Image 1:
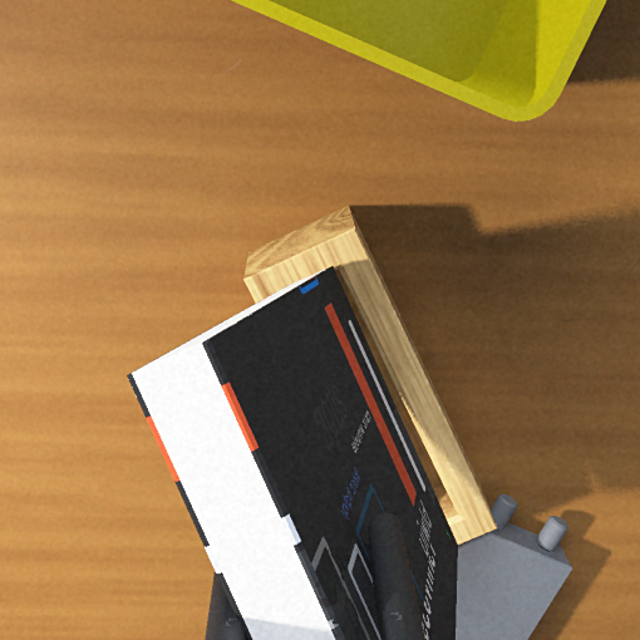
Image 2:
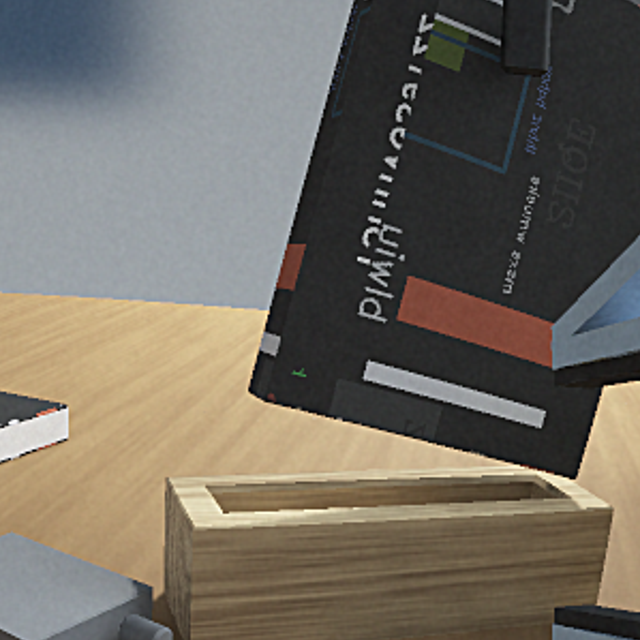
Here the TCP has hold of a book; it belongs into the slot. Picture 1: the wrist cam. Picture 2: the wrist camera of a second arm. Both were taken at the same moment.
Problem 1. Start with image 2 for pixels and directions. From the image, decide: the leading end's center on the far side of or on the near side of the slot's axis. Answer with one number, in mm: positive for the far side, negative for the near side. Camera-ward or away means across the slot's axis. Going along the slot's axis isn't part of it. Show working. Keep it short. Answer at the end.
Image 2: leading end at (420, 438), slot at (394, 491)
Image 1: leading end at (372, 414), slot at (376, 410)
Let g be the gap along the axis, d the offset away from image 2's camera, and s the offset to the right in image 2
s ≈ 4.1 mm
In image 2 it looks 11.1 mm out along the axis: 0.95 g + 0.32 d = 11.1
In image 1 it looks -1.0 mm across the axis (right is positive): -0.98 d + 0.19 s = -1.0
Solving: g = 11.1 mm, d = 1.8 mm
Final answer: 1.8

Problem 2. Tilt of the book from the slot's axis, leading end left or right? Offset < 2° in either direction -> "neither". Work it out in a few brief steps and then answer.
Leading end at (420, 438)
50 mm back along its center line: (486, 196)
If it were straight, that would be at (442, 184)
The difference has a component of 46.7 px right
At about 5.16 px/mm, that's 46.7 / 5.16 = 9.1 mm
Its back end leans asin(9.1 / 50) = 10° that way, so its leading end points left
Final answer: left

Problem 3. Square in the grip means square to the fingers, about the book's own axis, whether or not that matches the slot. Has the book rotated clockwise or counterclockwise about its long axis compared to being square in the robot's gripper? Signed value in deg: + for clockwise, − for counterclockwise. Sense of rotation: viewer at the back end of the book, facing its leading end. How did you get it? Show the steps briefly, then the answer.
Across its leading end, its midline runs from (256, 397) to (560, 474)
Square in the fingers, that would run from (251, 390) to (584, 486)
So it's rolled about 23° counterclockwise
Final answer: -23

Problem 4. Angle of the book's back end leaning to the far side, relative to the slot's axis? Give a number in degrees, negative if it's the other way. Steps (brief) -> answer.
If it were straight, the book would be seen about 75° from end-on
It's seen about 86° from end-on
Its back end leans 86 - 75 = 11° to the far side, so its leading end points to the near side
Final answer: 11
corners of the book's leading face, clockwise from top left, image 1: (290, 285), (331, 267), (455, 543), (413, 559)
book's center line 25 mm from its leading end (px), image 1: (360, 445)
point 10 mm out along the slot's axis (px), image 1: (380, 428)
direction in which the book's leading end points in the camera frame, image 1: [0.18, -0.10, 0.98]
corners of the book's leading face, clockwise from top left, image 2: (248, 393), (547, 469), (573, 479), (264, 401)
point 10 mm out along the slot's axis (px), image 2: (399, 443)
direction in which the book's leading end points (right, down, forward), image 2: [-0.26, 0.95, 0.17]
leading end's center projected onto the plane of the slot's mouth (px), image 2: (414, 491)
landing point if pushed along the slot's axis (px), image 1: (368, 395)
